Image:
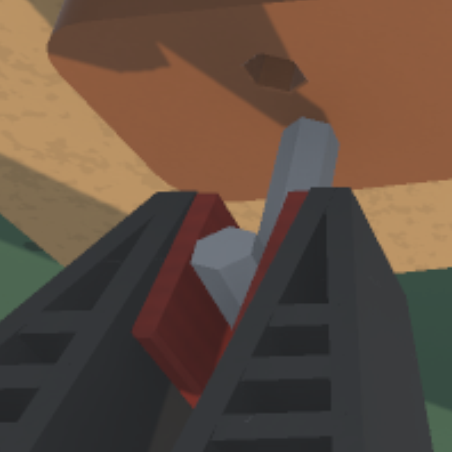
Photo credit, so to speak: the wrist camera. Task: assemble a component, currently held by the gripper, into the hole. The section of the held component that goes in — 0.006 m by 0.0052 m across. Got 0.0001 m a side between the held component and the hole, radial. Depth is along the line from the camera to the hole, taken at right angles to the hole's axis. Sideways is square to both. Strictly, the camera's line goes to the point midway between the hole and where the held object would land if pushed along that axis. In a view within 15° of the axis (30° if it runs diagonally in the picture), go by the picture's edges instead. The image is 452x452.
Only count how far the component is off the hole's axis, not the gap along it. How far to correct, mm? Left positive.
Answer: 5 mm

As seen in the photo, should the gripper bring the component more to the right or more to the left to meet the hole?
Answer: It should bring it more to the left.

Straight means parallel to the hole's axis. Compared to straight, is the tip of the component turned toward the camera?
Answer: No

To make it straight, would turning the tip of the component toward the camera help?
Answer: Yes

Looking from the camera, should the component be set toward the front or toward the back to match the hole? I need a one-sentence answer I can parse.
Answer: It should be set toward the front.

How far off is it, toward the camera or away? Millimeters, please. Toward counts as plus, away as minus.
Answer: -7 mm
